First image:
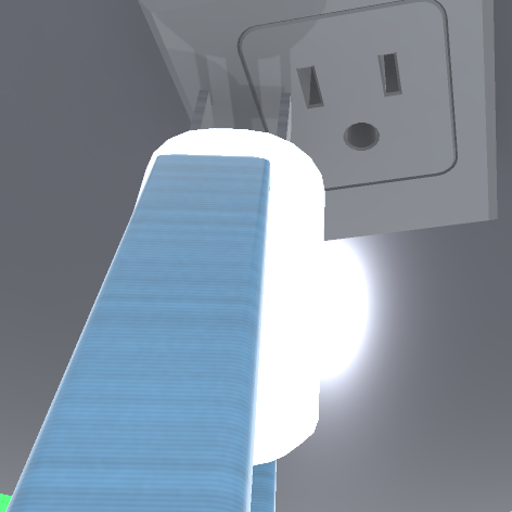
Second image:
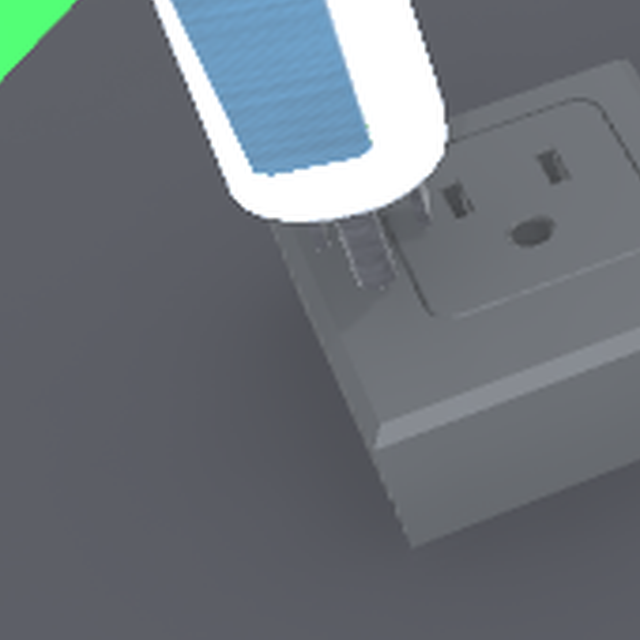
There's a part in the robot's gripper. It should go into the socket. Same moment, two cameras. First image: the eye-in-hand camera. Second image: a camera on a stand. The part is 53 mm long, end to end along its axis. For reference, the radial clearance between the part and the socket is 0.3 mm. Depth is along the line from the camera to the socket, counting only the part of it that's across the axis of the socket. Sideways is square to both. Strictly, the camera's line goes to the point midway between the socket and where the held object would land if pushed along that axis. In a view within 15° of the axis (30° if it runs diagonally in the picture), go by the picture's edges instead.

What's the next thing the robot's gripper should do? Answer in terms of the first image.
Roll the part 13° counterclockwise, as seen from its tail end. Move the part 17.1 mm right and 5.8 mm towards the camera. Then push it straight in.
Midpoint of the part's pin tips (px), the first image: (249, 132)
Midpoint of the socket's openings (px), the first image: (355, 108)
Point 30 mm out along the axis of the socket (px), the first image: (357, 243)
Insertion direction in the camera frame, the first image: [0.00, -0.75, 0.66]
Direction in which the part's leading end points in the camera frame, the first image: [0.00, -0.75, 0.66]
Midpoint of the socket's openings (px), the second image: (516, 204)
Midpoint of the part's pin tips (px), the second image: (376, 249)
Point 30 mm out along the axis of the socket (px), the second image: (455, 12)
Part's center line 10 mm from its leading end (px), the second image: (353, 187)
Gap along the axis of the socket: 1.2 mm
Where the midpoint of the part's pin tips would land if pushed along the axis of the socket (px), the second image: (378, 257)
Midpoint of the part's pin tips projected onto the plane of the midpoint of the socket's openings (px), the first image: (249, 127)
